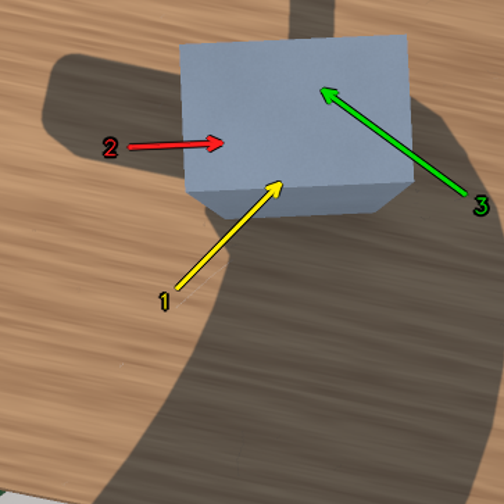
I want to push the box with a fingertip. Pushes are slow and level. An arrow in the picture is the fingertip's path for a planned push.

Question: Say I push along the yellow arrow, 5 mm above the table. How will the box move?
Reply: It slides, and turns clockwise by about 20° (seen from above).
